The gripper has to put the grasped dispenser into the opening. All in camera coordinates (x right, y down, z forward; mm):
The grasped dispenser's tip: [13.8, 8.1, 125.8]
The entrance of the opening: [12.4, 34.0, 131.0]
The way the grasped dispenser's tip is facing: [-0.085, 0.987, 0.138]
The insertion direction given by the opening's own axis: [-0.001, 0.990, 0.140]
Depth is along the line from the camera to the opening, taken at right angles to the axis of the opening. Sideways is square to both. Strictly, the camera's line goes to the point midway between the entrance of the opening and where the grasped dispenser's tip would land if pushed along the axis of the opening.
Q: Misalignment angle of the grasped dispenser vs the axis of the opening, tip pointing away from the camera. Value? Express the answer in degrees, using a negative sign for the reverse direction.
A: -0.6

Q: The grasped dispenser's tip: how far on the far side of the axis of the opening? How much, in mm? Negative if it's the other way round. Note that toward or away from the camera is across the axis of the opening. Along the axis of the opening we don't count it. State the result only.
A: -1.4

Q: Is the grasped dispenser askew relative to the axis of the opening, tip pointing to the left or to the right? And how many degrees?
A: 4.8° left

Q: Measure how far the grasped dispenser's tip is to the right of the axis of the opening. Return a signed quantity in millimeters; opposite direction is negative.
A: +1.6
